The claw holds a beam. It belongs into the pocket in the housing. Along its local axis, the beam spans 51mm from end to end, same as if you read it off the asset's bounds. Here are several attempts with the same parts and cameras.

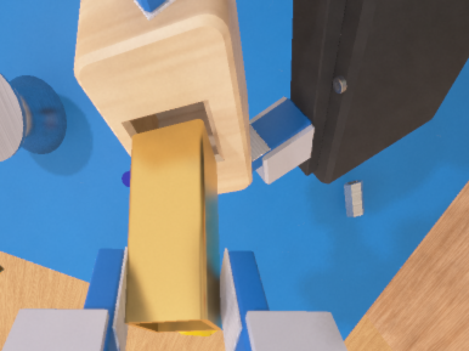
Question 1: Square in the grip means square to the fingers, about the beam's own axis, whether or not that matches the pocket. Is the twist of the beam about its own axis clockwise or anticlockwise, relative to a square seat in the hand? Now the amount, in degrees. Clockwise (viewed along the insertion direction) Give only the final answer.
20 degrees anticlockwise
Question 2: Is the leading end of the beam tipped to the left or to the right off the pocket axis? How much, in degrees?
0 degrees
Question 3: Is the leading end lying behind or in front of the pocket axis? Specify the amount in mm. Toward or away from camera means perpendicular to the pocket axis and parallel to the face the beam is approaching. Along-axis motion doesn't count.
0.0 mm
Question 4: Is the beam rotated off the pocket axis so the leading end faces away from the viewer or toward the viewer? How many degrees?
0 degrees
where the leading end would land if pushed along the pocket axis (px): x=177, y=143

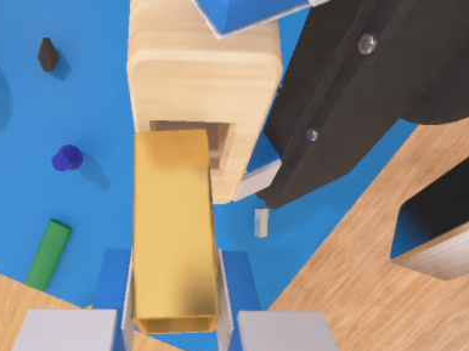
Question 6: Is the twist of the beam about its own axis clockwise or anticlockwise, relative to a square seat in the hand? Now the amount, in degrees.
3 degrees anticlockwise
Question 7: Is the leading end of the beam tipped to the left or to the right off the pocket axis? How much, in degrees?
2 degrees left
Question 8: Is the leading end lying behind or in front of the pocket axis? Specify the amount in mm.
2.0 mm in front
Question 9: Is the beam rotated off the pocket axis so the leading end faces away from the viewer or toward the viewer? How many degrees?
4 degrees away
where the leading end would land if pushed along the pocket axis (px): x=172, y=147
